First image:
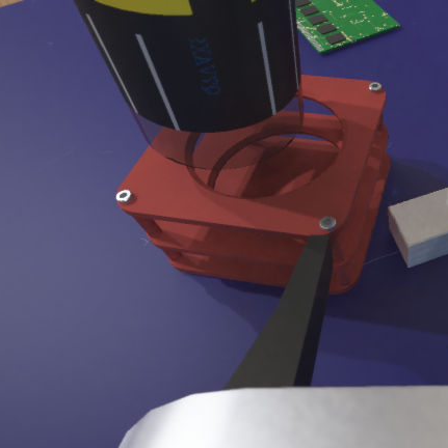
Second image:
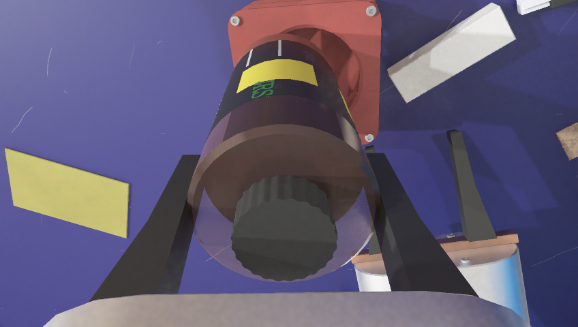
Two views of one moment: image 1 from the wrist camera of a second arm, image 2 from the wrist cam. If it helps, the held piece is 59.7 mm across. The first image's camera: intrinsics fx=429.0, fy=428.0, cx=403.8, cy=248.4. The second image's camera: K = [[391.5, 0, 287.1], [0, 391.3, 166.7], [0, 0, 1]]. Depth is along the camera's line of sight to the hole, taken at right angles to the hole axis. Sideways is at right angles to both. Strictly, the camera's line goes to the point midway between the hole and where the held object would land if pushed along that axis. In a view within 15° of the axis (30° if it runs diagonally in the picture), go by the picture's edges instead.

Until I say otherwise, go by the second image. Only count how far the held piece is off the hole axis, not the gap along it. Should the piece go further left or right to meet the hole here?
right

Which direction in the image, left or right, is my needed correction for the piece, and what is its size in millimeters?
Right, 13.3 mm

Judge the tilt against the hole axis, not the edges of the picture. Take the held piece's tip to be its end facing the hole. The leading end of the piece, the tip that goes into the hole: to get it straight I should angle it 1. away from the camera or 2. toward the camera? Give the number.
2

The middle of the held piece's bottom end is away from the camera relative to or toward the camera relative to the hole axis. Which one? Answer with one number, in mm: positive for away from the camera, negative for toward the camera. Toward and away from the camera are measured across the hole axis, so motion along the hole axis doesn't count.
+5.7

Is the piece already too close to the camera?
No

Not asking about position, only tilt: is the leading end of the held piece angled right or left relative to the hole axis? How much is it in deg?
left, 8 degrees

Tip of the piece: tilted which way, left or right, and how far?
8° to the left

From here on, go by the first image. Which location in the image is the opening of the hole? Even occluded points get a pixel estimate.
(267, 137)

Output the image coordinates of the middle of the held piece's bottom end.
(226, 115)

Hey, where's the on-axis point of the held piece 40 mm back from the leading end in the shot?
(197, 14)

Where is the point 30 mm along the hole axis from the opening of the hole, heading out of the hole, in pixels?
(242, 70)

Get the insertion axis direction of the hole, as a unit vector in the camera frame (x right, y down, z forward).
[0.02, 0.56, 0.83]

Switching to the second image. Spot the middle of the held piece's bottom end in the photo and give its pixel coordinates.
(283, 85)

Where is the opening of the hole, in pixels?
(308, 80)

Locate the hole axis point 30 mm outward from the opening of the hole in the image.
(303, 97)

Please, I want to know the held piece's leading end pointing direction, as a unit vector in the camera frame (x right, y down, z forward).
[-0.01, -0.50, 0.87]

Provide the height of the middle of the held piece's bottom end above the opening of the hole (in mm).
8.8 mm

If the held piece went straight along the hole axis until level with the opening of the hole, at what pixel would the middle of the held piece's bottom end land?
(285, 80)

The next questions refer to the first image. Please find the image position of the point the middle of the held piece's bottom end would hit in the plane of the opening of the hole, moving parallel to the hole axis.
(234, 133)
